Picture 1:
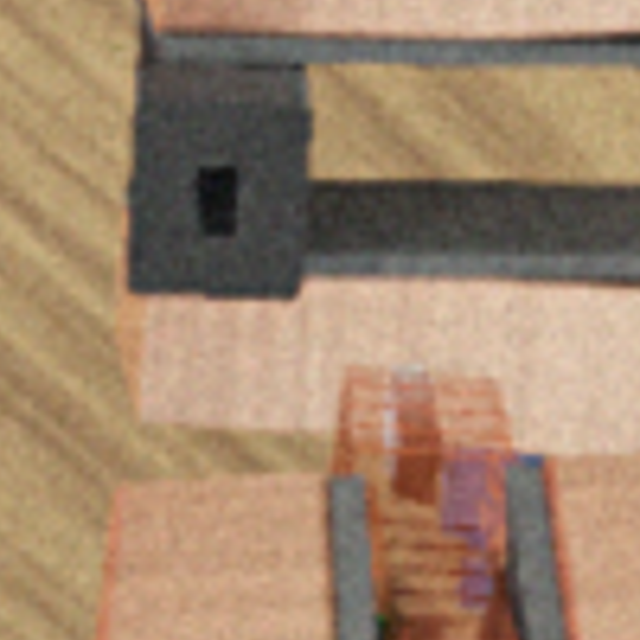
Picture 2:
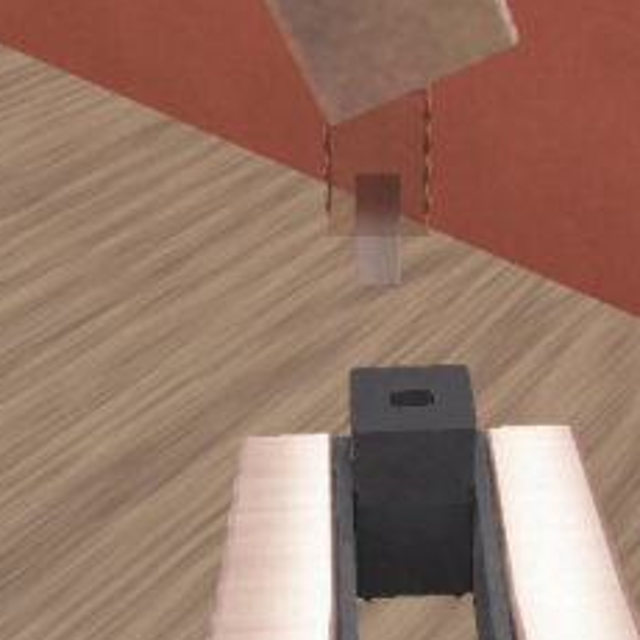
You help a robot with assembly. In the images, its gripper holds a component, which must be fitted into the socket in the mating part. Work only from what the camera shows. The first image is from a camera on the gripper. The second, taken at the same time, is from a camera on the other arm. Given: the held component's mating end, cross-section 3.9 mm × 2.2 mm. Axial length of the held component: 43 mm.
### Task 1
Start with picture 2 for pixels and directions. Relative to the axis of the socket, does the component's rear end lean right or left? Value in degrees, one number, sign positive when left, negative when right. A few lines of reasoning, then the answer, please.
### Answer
Leading end at (378, 277)
10 mm back along its center line: (377, 176)
If it were straight, that would be at (376, 176)
The difference has a component of 0.7 px right
At about 11.94 px/mm, that's 0.7 / 11.94 = 0.1 mm
Its rear end leans asin(0.1 / 10) = 1° that way, so its leading end points left
Answer: -1

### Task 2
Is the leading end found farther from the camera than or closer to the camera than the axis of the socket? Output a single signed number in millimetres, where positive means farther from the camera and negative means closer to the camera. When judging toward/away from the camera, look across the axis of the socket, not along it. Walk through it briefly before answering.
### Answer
Picture 2: leading end at (378, 277), socket at (411, 397)
Picture 1: leading end at (405, 398), socket at (218, 201)
Let g be the gap along the axis, d the offset away from picture 2's camera, and s the offset to the right in picture 2
s ≈ -3.0 mm
In picture 2 it looks 10.4 mm out along the axis: 0.8 g + 0.6 d + 0.01 s = 10.4
In picture 1 it looks 10.0 mm across the axis (right is positive): -0.99 d + 0.12 s = 10.0
Solving: g = 20.9 mm, d = -10.5 mm
Answer: -10.5

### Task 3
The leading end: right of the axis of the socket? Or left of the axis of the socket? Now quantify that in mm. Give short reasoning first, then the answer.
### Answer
Leading end at (378, 277), socket at (411, 397)
Gap along the axis ≈ 20.9 mm
Pushed straight in, it lands at (380, 464)
Its miss has a component of 31.0 px left
Scale that way ≈ 10.23 px/mm
Offset = 31.0 / 10.23 = 3.0 mm
Answer: left, 3.0 mm

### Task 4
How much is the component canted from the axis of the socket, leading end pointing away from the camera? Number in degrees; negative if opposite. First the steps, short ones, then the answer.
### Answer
If it were straight, the component would be seen about 58° from end-on
It's seen about 58° from end-on
Its rear end leans 58 - 58 = 0°
Answer: 0

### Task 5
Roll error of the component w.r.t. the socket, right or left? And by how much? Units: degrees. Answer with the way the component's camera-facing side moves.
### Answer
left, 2 deg
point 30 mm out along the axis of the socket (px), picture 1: (221, 393)
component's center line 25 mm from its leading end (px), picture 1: (437, 597)
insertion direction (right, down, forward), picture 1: [-0.08, -0.27, 0.96]
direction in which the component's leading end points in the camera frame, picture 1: [-0.08, -0.27, 0.96]
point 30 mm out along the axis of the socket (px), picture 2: (411, 130)
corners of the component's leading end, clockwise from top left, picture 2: (356, 271), (400, 271), (400, 284), (355, 284)
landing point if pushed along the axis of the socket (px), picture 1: (385, 265)

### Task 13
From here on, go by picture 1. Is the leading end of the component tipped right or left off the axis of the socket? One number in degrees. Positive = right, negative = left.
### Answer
0
